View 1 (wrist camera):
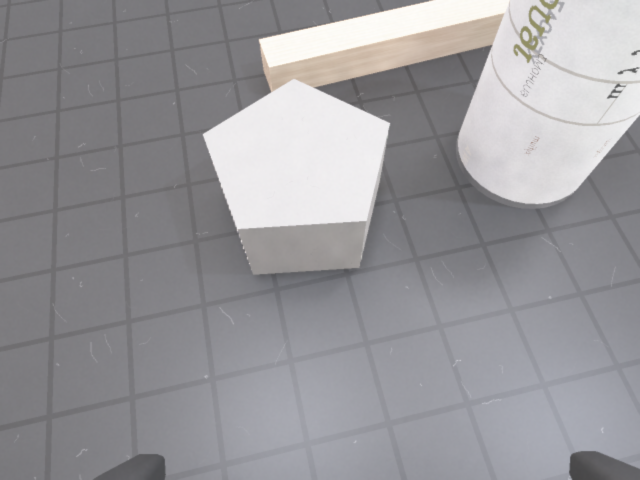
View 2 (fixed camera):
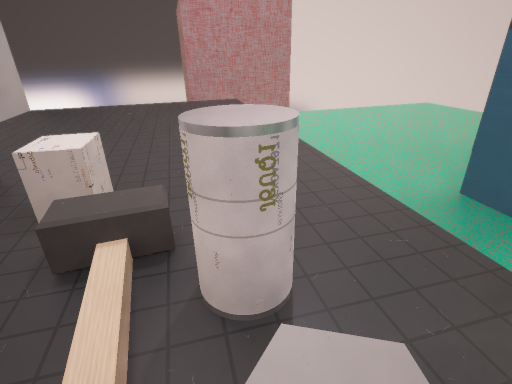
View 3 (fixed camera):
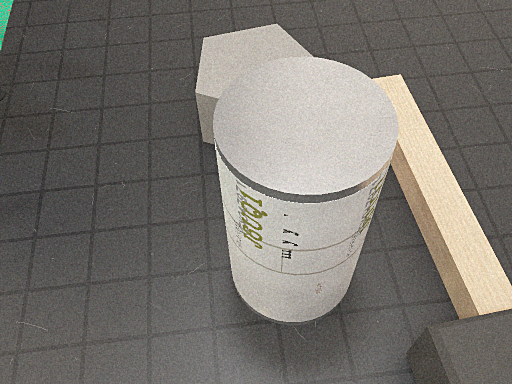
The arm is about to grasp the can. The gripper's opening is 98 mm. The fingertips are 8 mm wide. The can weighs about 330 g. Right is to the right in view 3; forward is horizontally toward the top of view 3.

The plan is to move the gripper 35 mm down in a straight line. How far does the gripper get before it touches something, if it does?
All the way
